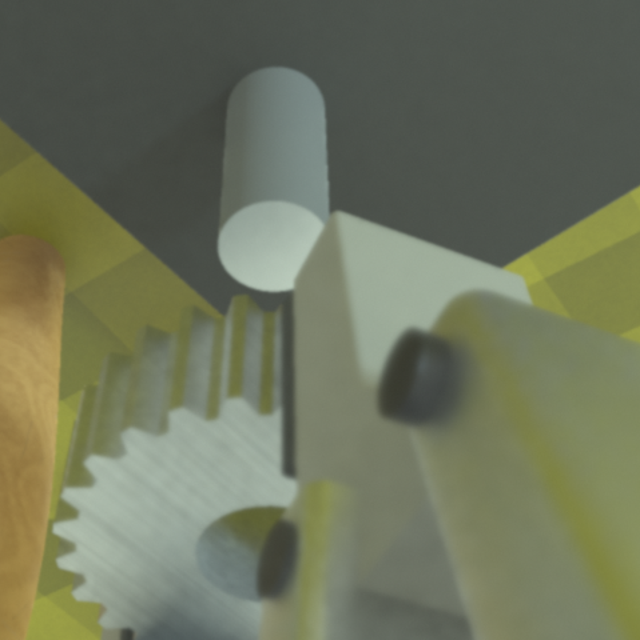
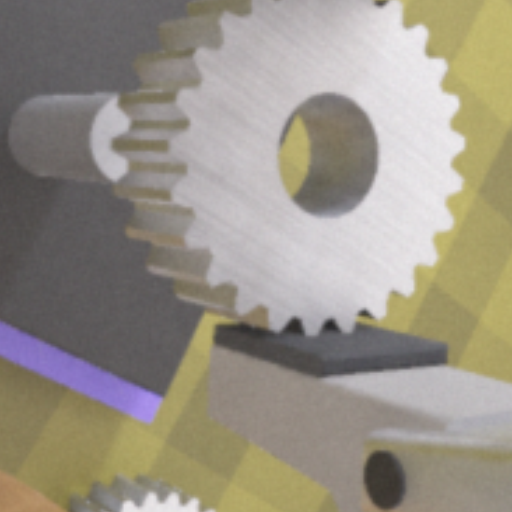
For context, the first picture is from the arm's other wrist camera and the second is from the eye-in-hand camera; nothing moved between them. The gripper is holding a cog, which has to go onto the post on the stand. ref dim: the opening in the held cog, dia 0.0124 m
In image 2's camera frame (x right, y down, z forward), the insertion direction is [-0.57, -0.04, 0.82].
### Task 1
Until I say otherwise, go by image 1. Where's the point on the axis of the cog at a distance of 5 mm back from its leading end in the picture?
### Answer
(272, 492)
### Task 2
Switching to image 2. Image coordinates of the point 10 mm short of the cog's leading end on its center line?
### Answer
(317, 155)
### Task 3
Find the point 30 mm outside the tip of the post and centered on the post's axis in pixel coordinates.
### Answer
(264, 144)
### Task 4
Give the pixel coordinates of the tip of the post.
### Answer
(133, 139)
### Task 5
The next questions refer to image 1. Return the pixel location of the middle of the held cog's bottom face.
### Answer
(273, 451)
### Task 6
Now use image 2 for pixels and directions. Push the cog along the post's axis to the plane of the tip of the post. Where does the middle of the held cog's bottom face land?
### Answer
(136, 146)
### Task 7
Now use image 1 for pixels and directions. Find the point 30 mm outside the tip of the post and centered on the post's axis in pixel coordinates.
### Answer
(271, 452)
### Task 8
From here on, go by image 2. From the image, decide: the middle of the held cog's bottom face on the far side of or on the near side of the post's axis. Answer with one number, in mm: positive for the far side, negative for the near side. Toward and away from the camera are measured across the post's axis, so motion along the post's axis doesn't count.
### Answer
1
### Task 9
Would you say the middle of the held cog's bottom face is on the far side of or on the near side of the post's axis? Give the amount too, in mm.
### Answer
far side, 1 mm
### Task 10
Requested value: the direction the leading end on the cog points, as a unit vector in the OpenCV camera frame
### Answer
[-0.56, -0.03, 0.83]
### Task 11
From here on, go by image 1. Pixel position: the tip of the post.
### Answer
(274, 247)
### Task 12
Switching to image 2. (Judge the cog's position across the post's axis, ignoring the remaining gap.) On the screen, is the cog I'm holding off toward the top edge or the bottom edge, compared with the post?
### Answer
bottom
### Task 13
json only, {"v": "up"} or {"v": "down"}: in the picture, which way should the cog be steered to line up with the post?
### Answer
{"v": "up"}
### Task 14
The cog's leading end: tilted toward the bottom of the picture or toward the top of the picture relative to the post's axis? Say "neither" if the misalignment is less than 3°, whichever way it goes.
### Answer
neither
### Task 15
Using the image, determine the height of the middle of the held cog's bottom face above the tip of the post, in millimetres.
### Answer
29 mm
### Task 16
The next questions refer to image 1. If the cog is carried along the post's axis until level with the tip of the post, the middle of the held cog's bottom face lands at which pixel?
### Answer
(275, 255)
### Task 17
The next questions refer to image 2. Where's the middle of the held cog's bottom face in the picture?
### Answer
(262, 153)
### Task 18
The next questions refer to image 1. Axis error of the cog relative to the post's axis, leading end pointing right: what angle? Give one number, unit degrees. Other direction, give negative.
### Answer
1
